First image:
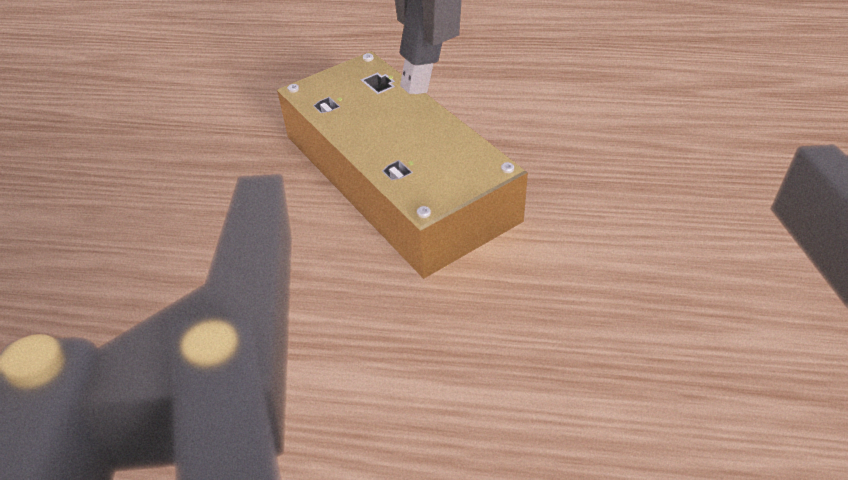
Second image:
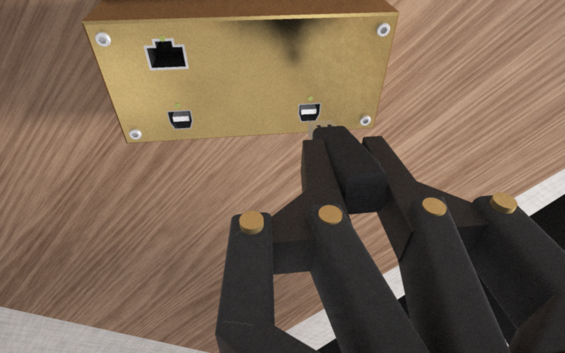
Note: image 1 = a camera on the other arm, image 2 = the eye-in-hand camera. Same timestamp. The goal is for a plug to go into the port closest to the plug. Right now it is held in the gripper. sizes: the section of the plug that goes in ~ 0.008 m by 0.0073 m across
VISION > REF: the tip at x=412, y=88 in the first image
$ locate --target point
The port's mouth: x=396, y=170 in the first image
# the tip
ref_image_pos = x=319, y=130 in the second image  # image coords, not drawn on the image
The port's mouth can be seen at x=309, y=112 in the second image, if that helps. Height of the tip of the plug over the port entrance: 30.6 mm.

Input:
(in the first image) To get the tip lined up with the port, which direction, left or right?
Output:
left
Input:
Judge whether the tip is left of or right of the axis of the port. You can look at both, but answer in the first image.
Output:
right
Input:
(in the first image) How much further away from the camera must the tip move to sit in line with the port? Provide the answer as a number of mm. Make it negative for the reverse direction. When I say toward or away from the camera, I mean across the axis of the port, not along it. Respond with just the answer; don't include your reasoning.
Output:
-8.3
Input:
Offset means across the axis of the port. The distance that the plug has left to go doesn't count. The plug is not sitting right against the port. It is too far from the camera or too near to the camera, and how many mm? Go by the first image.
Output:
Too far from the camera, by 8.3 mm.
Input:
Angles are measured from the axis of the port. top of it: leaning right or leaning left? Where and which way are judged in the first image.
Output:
right
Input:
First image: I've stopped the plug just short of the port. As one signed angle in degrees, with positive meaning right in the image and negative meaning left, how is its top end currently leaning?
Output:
13°
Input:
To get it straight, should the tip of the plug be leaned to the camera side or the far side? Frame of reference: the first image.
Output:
Lean it 6° to the far side.
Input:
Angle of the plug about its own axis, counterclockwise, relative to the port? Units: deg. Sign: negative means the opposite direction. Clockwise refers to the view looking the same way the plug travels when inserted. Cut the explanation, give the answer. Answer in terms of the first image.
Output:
-1
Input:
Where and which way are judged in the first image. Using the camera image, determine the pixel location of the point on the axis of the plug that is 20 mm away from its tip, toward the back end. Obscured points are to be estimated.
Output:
x=422, y=36
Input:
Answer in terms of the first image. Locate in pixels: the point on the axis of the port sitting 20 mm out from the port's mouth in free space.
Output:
x=392, y=128
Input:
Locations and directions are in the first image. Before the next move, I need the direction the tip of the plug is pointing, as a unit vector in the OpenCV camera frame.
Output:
[-0.18, 0.76, 0.62]
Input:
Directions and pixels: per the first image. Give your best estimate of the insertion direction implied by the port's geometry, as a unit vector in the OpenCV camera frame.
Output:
[0.04, 0.69, 0.72]
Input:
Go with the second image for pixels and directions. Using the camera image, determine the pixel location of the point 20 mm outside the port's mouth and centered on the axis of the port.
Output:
x=318, y=139
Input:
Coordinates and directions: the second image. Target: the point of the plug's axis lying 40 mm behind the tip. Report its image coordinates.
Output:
x=360, y=187
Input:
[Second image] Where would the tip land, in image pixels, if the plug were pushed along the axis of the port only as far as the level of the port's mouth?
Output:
x=304, y=88
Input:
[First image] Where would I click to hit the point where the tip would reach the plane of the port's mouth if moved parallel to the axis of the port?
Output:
x=416, y=155
